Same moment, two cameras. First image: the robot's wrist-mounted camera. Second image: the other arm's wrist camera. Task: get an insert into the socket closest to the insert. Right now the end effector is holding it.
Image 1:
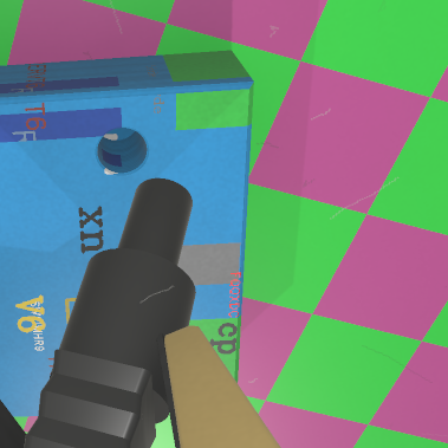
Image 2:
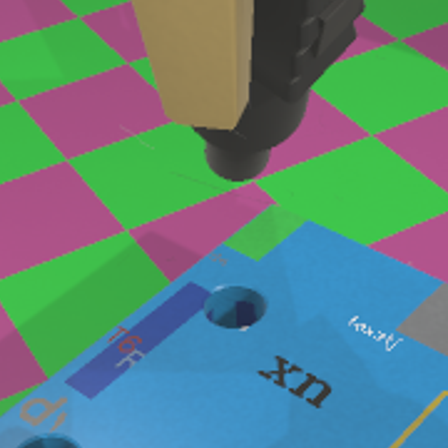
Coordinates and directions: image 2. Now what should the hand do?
Tilt the insert's back end 4° left and 29° farther from the camera, pivoting on its tip. Move the insert 1.1 mm left and 4.4 mm closer to the camera. Then push it straight in.
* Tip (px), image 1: [164, 196]
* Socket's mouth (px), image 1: [122, 151]
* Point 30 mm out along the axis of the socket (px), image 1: [140, 258]
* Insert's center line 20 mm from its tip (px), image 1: [125, 334]
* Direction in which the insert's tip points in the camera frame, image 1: [0.32, -0.74, 0.59]
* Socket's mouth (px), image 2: [234, 305]
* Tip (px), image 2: [236, 153]
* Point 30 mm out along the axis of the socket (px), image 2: [223, 90]
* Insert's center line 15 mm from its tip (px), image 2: [245, 86]
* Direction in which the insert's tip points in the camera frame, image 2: [0.03, 0.36, 0.93]
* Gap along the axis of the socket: 19.0 mm
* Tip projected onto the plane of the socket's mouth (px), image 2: [242, 280]
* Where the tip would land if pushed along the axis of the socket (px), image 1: [149, 137]

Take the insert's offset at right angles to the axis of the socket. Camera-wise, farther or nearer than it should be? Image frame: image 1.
Nearer

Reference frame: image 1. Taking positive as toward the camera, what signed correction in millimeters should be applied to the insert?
-1.3 mm

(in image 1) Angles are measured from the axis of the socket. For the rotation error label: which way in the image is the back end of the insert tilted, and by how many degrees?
Left, 22°
